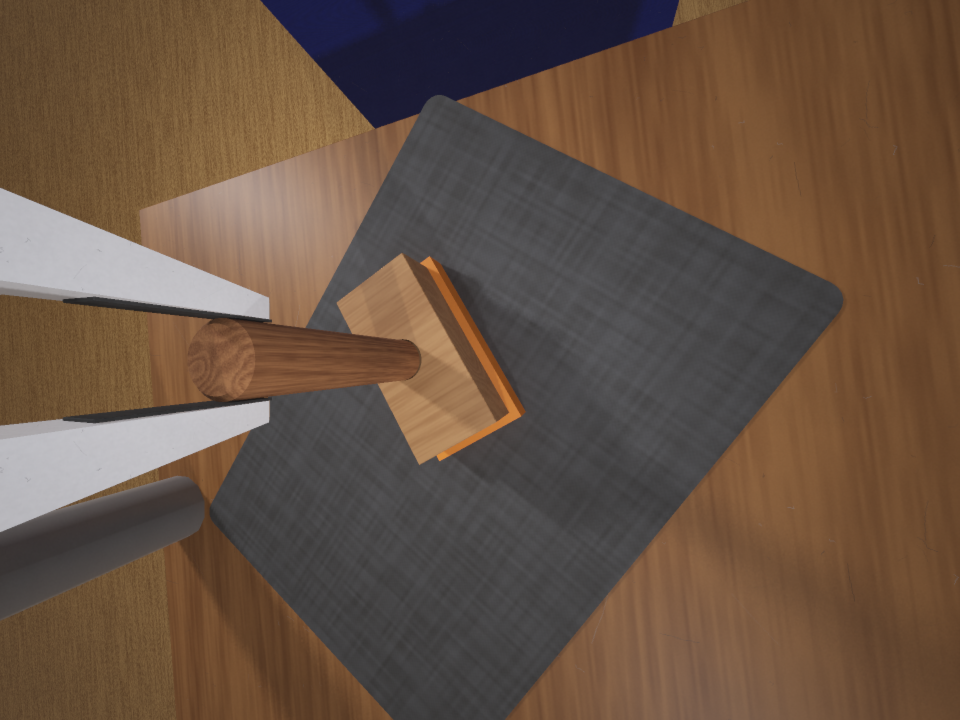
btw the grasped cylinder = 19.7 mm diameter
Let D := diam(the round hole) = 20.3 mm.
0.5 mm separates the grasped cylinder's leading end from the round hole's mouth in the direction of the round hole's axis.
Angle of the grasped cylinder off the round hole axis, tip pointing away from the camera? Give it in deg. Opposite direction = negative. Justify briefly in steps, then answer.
If it were straight, the grasped cylinder would be seen about 29° from end-on
It's seen about 27° from end-on
Its back end leans 29 - 27 = 2° closer to the camera, so its tip points farther from the camera
Final answer: 2

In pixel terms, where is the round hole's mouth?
(402, 359)

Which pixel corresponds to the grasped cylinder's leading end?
(402, 360)

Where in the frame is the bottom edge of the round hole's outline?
(402, 380)

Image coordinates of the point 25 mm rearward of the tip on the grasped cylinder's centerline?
(374, 360)

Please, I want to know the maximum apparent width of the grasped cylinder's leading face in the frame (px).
34

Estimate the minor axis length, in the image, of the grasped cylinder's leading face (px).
31

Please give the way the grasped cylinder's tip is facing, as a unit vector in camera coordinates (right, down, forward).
[0.25, 0.00, 0.97]

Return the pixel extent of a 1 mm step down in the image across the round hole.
2.0

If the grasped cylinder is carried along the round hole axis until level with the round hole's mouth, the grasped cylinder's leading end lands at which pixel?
(402, 360)
